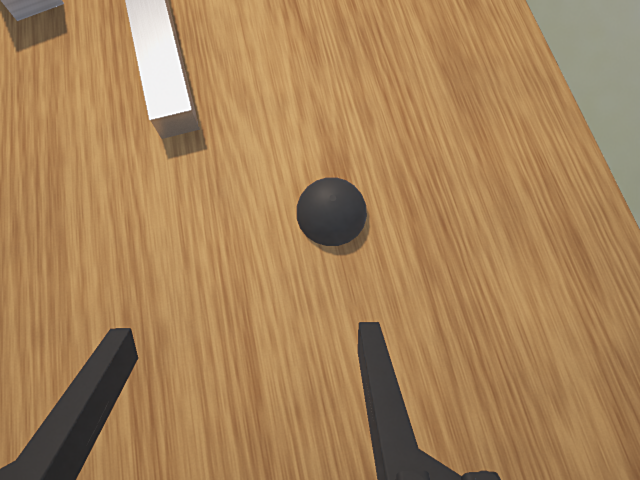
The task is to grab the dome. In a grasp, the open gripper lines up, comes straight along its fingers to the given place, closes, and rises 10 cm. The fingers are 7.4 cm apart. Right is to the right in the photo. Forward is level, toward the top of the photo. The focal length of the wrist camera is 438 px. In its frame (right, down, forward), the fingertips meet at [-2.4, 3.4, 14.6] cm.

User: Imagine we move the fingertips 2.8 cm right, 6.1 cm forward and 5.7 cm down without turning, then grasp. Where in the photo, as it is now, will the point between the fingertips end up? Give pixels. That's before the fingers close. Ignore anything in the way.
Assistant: [326, 229]

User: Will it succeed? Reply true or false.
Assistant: false

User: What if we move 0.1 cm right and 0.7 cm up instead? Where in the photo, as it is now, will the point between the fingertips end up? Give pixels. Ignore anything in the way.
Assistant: [246, 338]

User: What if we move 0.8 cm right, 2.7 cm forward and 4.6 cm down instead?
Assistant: [283, 292]

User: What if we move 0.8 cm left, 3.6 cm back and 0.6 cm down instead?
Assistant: [217, 458]

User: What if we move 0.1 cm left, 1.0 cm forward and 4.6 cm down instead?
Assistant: [260, 330]

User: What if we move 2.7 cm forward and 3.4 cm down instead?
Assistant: [262, 285]

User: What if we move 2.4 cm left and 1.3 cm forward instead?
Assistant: [177, 302]

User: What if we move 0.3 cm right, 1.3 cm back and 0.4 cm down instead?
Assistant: [255, 382]

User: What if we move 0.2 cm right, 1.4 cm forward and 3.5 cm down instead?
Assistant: [265, 317]
